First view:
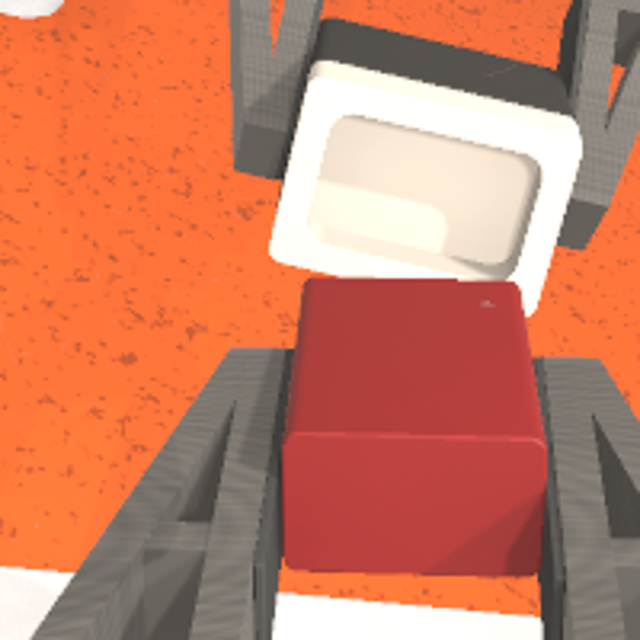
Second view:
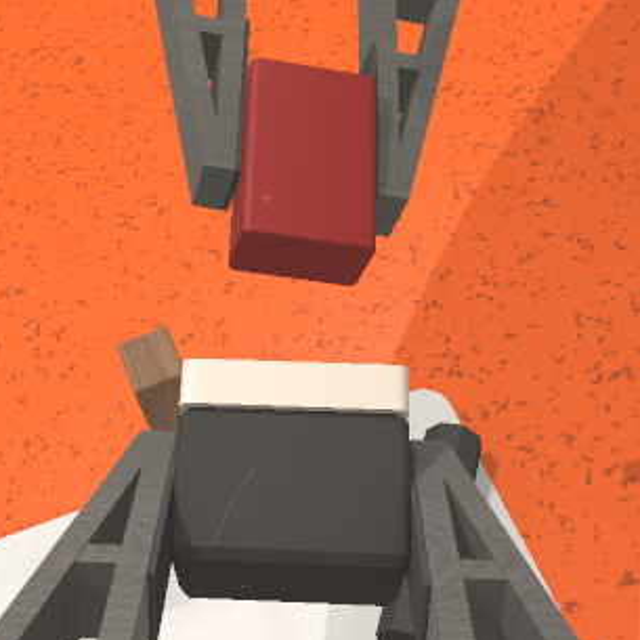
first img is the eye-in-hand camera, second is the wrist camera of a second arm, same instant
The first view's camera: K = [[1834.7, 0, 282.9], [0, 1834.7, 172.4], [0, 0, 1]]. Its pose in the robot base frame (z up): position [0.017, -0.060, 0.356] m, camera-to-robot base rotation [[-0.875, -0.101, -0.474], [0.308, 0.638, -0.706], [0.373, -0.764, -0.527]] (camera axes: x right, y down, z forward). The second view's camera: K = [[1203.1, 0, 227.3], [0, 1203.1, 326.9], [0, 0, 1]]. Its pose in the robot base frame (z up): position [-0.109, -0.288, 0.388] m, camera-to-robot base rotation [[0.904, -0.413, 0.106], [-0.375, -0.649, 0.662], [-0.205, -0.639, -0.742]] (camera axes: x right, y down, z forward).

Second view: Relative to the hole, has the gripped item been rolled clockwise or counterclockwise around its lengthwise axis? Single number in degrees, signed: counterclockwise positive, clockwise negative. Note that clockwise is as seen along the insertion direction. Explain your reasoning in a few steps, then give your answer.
Across its tip, its midline runs from (234,250) to (366,269)
Matched to the hole, that would run from (233,257) to (368,261)
So it's rolled about 13° counterclockwise
Final answer: 13
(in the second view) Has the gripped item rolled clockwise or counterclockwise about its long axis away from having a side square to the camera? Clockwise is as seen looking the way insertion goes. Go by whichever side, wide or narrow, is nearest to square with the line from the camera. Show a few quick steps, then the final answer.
Across its tip, its midline runs from (234,250) to (366,269)
Square to the camera, that would run from (233,257) to (368,261)
So it's rolled about 13° counterclockwise
Final answer: counterclockwise
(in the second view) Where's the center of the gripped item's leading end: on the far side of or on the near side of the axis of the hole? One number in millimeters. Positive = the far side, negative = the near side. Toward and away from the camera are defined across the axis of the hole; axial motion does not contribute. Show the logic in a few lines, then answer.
The second view: tip at (300,259), hole at (294,394)
The first view: tip at (410,338), hole at (423,199)
Let g be the gap along the axis, d the offset away from the second view's camera, and s the offset to the right in the second view
s ≈ 0.4 mm
In the second view it looks 20.1 mm out along the axis: 0.92 g - 0.4 d = 20.1
In the first view it looks 12.8 mm out along the axis: 0.34 g + 0.9 d - 0.27 s = 12.8
Solving: g = 24.1 mm, d = 5.2 mm
Final answer: 5.2
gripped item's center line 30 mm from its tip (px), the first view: (412,497)
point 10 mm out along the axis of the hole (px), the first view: (425,233)
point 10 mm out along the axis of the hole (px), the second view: (296,329)
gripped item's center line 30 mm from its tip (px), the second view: (305,97)
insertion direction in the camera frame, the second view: [-0.05, 0.89, -0.45]
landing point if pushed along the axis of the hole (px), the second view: (296,409)
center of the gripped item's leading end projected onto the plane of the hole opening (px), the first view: (408,243)
